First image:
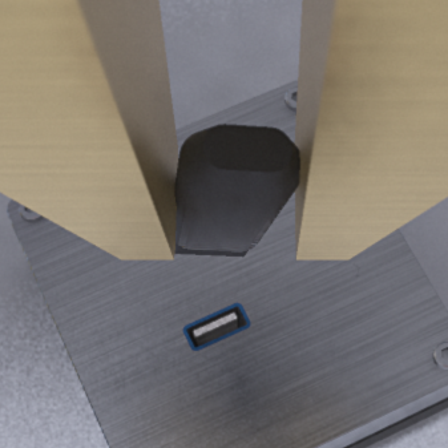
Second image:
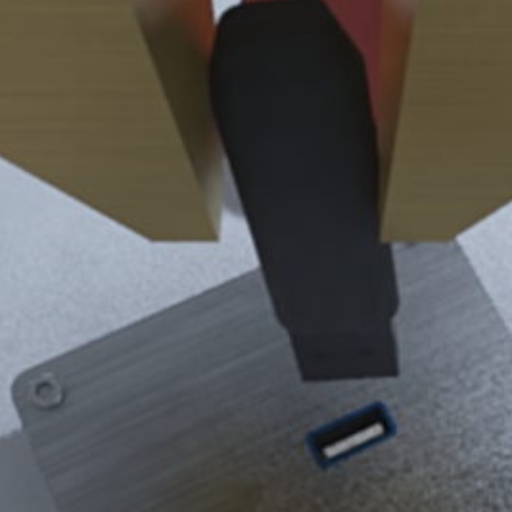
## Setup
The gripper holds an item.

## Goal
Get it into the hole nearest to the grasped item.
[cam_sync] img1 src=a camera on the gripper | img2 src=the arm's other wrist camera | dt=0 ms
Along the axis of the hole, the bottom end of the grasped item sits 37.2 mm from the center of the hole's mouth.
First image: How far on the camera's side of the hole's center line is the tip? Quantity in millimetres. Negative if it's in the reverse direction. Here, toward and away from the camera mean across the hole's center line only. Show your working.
The first image: tip at [210, 242], hole at [216, 326]
The second image: tip at [350, 365], hole at [351, 434]
Let g be the gap along the axis, d the offset away from the first image's camera, and s the offset to the right in the first image
s ≈ 0.9 mm
In the first image it looks 14.3 mm out along the axis: 0.36 g + 0.93 d - 0.01 s = 14.3
In the second image it looks 8.4 mm out along the axis: 0.26 g - 0.94 d - 0.2 s = 8.4
Solving: g = 36.9 mm, d = 1.1 mm
So: -1.1

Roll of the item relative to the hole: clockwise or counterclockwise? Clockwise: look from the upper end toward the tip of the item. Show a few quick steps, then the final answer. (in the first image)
Across its tip, its midline runs from [174, 240] to [245, 244]
Matched to the hole, that would run from [177, 256] to [241, 228]
So it's rolled about 26° clockwise
So: clockwise

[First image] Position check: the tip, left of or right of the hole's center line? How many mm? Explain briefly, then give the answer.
Tip at [210, 242], hole at [216, 326]
Gap along the axis ≈ 37.2 mm
Pushed straight in, it lands at [220, 321]
Its miss has a component of 4.1 px right
Scale that way ≈ 4.72 px/mm
Offset = 4.1 / 4.72 = 0.9 mm
So: 0.9 mm right

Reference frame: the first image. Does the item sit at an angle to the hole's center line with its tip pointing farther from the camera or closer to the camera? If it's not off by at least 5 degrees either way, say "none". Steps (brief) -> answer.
Tip at [210, 242]
50 mm back along its center line: [245, 154]
If it were straight, that would be at [183, 41]
The difference has a component of 107.5 px closer to the camera
At about 7.72 px/mm, that's 107.5 / 7.72 = 13.9 mm
Its upper end leans asin(13.9 / 50) = 16° that way, so its tip points farther from the camera
So: farther

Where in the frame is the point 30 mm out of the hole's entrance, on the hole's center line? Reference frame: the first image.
[208, 267]

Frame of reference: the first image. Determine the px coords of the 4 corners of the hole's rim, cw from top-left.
[185, 329], [238, 305], [247, 324], [195, 348]

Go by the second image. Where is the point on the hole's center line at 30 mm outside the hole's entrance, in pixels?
[355, 374]

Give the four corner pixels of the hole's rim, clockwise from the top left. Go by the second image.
[309, 437], [379, 404], [393, 431], [322, 464]

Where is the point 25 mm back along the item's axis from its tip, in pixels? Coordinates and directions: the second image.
[320, 233]

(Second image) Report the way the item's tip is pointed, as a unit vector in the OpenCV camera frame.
[0.14, 0.54, 0.83]

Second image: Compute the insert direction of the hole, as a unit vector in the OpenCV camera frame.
[0.00, 0.30, 0.95]

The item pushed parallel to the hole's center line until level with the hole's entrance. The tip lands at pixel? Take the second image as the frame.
[347, 442]

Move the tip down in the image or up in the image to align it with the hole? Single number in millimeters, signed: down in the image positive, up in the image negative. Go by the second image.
-1.3

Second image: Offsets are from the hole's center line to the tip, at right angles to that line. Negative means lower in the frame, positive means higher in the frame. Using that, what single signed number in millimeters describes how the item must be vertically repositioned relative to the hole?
+1.3 mm
